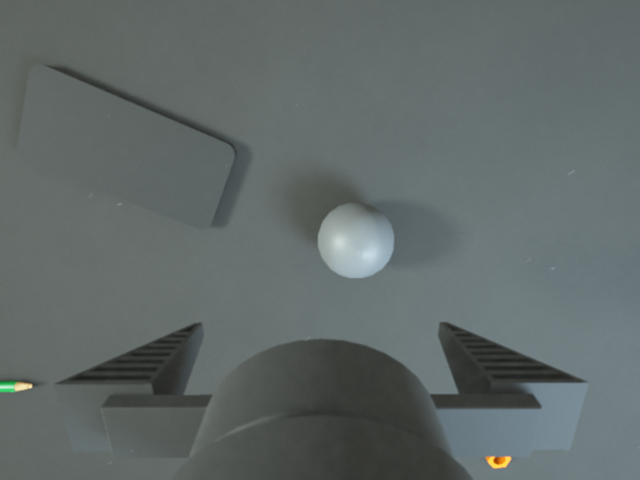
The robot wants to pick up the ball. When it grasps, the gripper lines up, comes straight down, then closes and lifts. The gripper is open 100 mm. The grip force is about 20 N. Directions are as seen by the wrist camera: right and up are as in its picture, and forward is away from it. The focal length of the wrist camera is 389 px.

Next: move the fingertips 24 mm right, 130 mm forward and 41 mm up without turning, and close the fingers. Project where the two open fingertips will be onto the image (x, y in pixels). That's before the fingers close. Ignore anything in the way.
(286, 236) and (418, 235)

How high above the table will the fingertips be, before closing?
12 mm

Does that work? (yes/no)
yes

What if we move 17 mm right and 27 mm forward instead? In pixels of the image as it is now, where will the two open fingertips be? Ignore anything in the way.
(253, 316) and (455, 316)

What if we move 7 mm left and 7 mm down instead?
(186, 345) and (422, 345)

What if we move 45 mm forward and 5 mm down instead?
(228, 319) and (413, 318)

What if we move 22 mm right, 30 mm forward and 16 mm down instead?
(264, 346) and (463, 345)

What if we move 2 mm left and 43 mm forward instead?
(223, 311) and (409, 310)

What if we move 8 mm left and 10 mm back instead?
(174, 336) and (425, 335)

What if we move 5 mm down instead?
(203, 342) and (438, 341)
